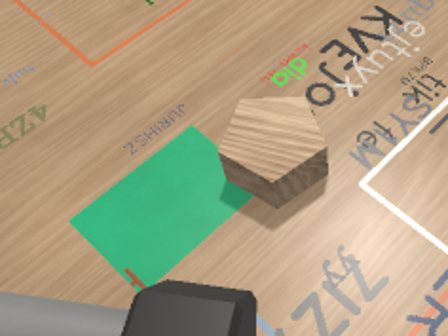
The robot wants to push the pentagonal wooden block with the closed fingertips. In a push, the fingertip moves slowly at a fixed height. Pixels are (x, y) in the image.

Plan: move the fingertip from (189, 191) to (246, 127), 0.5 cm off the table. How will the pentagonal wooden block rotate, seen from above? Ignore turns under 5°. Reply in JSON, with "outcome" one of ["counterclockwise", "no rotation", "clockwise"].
{"outcome": "clockwise"}
